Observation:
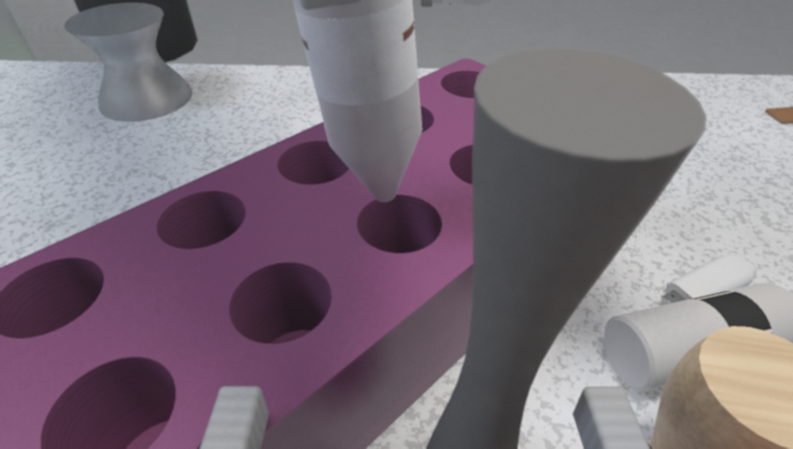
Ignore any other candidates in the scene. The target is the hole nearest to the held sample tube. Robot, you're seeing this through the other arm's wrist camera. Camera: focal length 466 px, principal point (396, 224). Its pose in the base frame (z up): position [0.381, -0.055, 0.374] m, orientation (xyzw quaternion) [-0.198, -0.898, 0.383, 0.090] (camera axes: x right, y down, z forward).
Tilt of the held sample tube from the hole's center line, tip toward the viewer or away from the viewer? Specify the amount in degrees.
away, 1°
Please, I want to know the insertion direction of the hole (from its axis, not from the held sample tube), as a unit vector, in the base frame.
[0.00, 0.00, -1.00]
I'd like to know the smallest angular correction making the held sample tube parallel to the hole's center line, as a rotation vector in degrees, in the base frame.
[-2, -7, 0]
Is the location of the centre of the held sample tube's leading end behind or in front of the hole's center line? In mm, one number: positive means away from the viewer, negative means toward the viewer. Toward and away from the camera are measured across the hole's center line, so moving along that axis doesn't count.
2
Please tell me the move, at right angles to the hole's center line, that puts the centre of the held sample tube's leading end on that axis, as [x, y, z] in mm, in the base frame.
[-3.1, 3.3, 0.0]
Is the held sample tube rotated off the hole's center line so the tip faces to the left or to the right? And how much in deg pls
right, 7°
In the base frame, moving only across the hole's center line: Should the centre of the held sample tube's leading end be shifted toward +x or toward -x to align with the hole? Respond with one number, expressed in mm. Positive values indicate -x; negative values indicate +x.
3
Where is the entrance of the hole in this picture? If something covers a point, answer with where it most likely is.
(399, 222)
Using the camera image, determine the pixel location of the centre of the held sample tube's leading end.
(385, 195)
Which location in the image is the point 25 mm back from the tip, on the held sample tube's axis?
(373, 120)
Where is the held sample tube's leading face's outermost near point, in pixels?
(385, 202)
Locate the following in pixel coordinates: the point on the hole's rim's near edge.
(399, 253)
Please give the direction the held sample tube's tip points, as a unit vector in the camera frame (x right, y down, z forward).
[0.11, 0.70, 0.70]
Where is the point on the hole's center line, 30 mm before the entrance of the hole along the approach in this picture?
(401, 136)
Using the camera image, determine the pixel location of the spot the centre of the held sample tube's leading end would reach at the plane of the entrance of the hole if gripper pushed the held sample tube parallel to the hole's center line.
(385, 218)
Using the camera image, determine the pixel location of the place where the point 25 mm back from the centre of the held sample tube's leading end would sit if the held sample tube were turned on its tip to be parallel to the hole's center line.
(384, 118)
